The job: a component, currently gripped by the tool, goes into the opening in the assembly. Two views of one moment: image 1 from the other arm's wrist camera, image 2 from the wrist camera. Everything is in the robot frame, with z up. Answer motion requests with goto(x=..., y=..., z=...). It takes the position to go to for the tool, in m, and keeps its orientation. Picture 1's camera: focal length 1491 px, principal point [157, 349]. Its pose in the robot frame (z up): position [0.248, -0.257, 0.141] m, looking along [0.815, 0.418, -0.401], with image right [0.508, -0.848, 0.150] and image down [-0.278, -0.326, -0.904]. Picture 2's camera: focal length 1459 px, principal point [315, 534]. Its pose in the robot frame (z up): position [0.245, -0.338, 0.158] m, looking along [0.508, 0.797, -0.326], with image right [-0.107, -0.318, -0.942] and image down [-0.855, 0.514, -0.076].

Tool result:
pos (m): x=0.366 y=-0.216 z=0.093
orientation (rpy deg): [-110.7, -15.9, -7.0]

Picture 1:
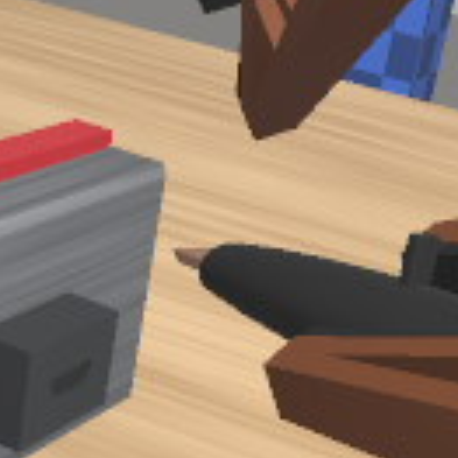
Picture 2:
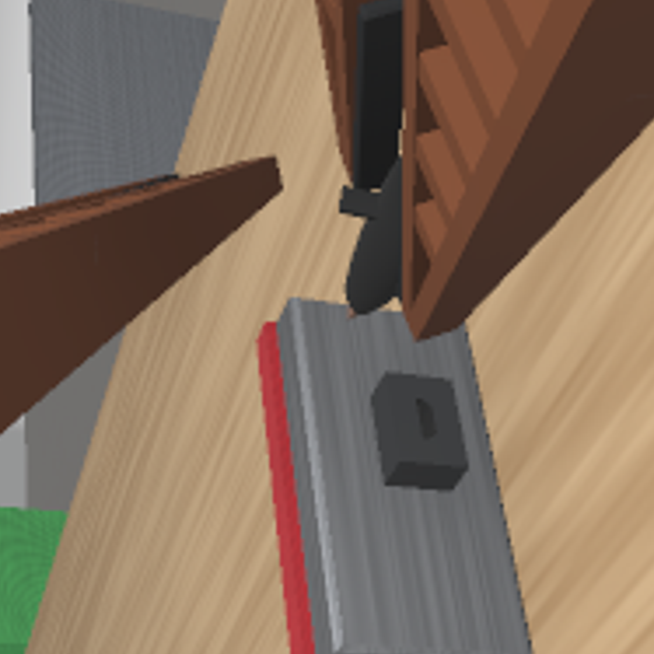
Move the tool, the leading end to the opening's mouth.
goto(x=0.348, y=-0.214, z=0.084)

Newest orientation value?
[-110.7, -15.9, -7.0]

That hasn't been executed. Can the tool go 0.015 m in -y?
goto(x=0.366, y=-0.231, z=0.093)
